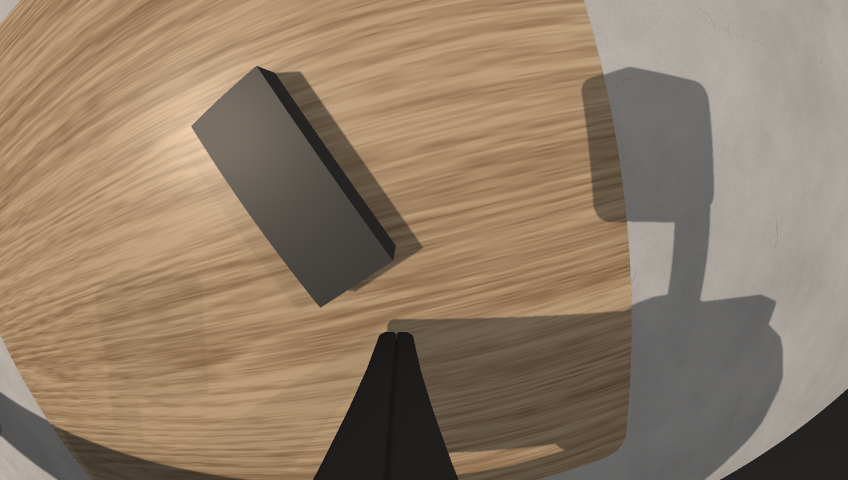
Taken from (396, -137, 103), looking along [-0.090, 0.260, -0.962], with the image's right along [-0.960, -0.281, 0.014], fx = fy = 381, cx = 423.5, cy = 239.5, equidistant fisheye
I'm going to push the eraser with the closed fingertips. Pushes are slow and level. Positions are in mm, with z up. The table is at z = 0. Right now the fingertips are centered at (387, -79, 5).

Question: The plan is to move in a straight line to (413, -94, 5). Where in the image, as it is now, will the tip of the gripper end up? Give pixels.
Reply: (319, 269)

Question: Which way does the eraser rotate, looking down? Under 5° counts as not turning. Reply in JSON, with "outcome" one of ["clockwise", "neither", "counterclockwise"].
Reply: {"outcome": "clockwise"}
